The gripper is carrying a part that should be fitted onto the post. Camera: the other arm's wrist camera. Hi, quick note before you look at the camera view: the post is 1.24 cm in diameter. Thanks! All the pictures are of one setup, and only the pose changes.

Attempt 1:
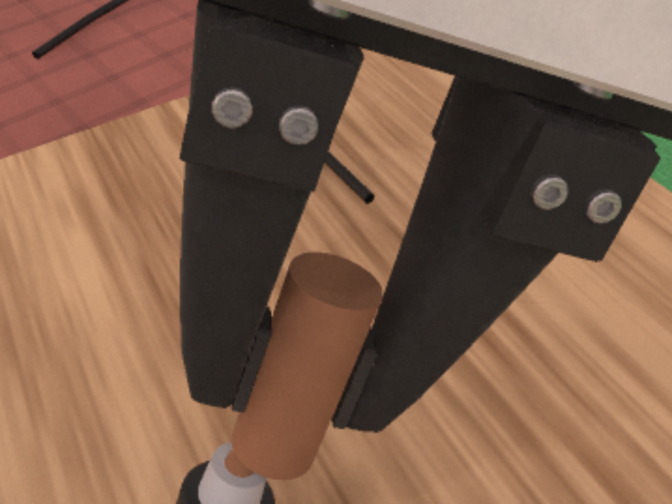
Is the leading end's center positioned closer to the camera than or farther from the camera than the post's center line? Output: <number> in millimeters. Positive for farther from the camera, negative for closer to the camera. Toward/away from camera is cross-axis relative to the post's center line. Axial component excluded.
1.3
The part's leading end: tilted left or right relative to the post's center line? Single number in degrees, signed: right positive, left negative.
0
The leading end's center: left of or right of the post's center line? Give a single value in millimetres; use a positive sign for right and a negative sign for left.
4.6
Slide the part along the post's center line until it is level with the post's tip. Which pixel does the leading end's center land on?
x=272, y=447
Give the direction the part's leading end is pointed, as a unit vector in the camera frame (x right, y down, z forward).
[-0.30, 0.84, 0.44]

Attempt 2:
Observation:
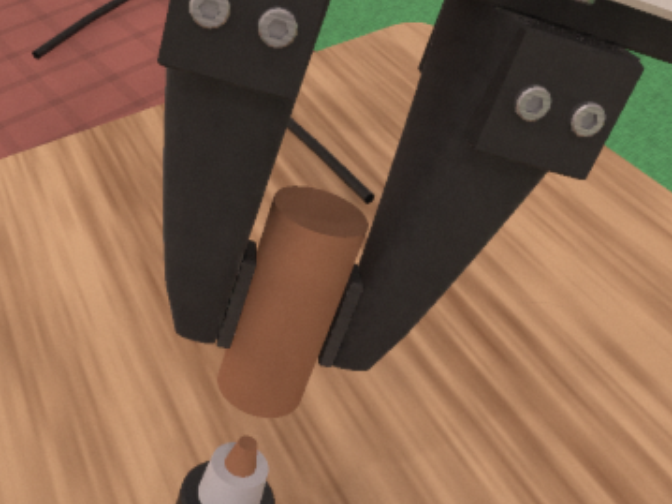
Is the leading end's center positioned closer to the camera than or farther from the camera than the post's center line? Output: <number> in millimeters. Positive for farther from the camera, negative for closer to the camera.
4.8
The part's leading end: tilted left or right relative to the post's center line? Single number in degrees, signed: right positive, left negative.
0
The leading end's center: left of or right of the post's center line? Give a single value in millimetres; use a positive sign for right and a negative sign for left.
-1.5
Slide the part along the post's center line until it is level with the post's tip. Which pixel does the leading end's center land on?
x=246, y=423
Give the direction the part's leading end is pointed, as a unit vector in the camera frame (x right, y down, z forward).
[-0.30, 0.84, 0.44]

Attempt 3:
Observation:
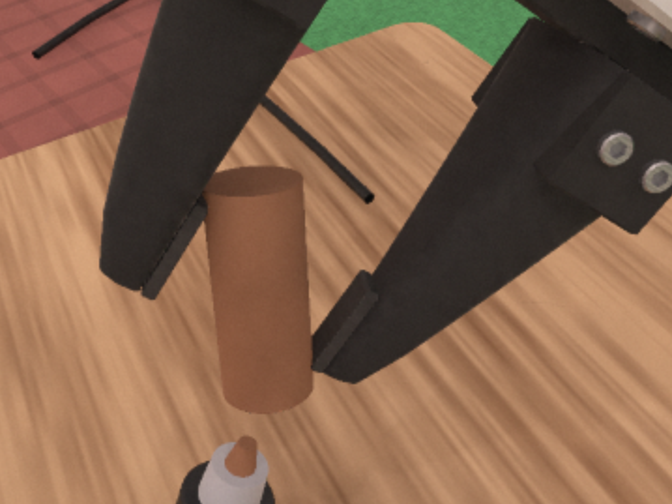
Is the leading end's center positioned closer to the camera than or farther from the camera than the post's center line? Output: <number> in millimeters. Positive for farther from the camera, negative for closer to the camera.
0.0
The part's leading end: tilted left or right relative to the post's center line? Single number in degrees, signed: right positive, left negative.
21
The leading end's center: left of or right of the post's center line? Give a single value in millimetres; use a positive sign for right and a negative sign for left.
0.1
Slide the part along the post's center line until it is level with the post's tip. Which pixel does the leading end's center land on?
x=248, y=443
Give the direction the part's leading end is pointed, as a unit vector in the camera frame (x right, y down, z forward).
[0.04, 0.93, 0.37]

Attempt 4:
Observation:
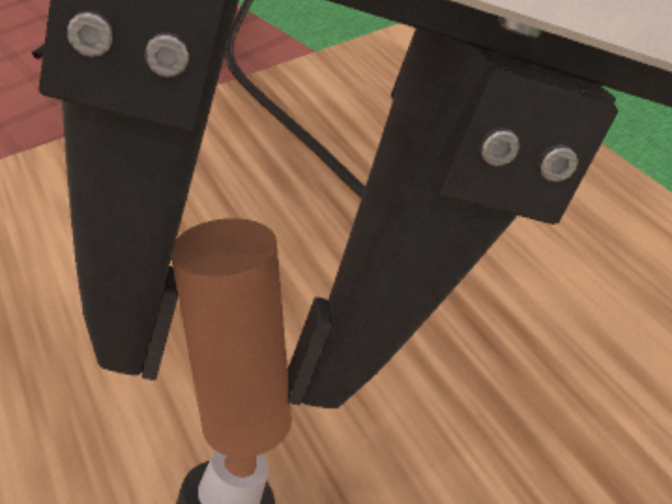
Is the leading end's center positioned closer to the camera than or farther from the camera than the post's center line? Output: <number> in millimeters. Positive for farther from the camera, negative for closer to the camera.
-1.1
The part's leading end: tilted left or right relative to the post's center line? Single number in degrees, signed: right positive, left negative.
19
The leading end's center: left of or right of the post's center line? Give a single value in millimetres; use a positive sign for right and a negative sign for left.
-1.3
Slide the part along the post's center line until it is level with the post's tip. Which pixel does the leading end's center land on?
x=239, y=444
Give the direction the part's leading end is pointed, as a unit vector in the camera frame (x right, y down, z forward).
[0.03, 0.85, 0.53]

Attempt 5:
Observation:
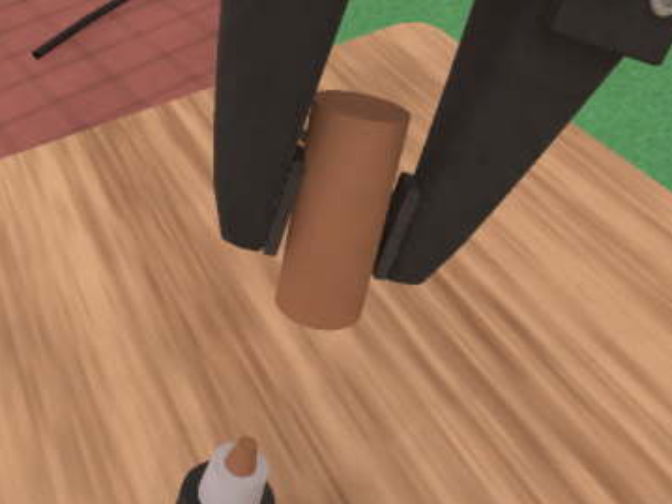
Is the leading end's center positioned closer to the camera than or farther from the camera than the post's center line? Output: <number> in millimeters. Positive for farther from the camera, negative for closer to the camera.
11.8
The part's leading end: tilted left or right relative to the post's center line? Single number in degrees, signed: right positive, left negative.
7
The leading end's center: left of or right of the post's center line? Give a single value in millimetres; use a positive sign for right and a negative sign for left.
3.5
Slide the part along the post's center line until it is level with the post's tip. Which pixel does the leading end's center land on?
x=279, y=409
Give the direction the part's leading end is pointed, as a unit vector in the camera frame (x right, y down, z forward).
[-0.19, 0.89, 0.42]

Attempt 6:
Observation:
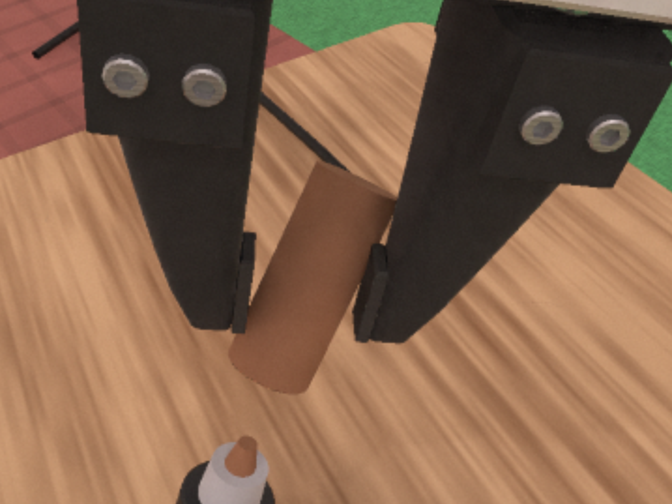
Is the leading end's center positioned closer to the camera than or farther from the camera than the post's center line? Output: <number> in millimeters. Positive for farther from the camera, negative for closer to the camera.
4.6
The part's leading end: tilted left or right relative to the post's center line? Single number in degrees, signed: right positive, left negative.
-6
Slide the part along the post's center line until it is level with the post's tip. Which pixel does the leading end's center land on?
x=248, y=425
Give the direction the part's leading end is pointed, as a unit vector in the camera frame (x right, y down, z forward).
[-0.42, 0.89, 0.17]

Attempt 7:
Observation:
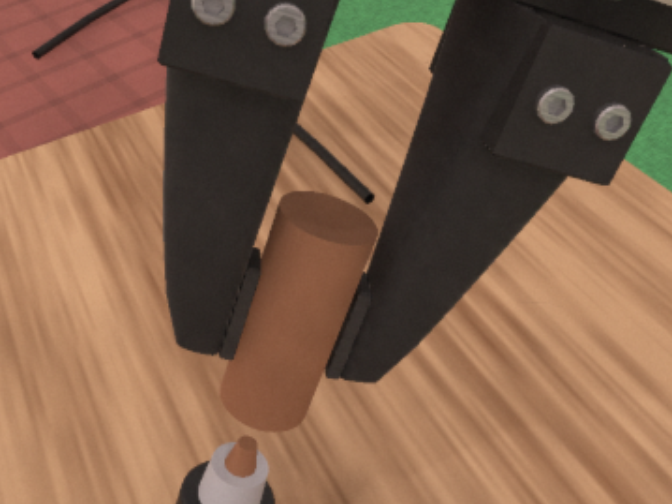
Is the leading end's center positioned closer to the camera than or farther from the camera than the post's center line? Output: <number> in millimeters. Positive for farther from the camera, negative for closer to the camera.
0.0
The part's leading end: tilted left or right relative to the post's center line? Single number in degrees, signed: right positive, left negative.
0
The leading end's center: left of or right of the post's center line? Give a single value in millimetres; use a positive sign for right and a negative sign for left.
0.0
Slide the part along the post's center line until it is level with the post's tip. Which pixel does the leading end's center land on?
x=247, y=443
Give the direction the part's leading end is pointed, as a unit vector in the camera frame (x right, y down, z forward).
[-0.30, 0.84, 0.44]

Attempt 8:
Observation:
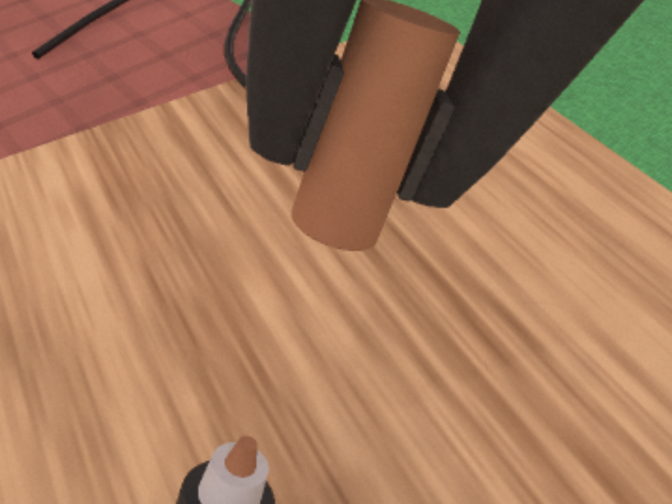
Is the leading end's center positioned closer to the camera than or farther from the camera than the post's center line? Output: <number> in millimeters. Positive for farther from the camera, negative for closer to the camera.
13.7
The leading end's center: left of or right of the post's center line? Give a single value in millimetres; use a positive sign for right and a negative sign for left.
1.3
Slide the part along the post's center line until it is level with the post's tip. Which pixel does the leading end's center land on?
x=270, y=399
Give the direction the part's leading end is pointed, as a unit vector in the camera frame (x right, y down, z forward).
[-0.30, 0.85, 0.44]
